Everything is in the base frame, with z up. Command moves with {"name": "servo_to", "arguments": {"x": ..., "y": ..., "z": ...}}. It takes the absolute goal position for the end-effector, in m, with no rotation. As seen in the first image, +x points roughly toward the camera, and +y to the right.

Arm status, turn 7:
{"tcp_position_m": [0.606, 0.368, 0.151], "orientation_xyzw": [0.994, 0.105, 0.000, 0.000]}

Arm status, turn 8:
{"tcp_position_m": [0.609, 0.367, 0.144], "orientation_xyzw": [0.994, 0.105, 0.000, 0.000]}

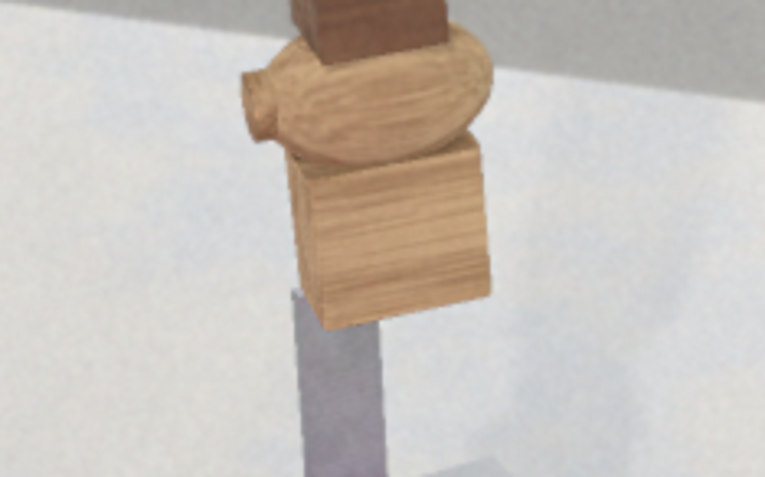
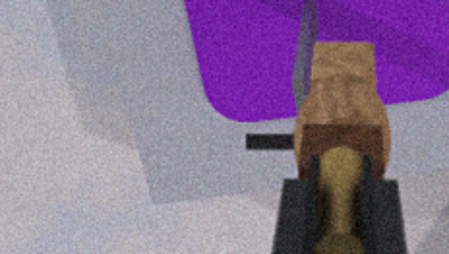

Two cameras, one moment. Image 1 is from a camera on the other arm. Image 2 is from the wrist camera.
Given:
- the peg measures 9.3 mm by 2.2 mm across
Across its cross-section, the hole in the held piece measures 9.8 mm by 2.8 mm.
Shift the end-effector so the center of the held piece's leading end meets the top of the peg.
{"name": "servo_to", "arguments": {"x": 0.602, "y": 0.361, "z": 0.142}}

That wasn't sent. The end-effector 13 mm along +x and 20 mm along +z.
{"name": "servo_to", "arguments": {"x": 0.622, "y": 0.367, "z": 0.164}}

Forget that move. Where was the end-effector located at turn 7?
[0.606, 0.368, 0.151]
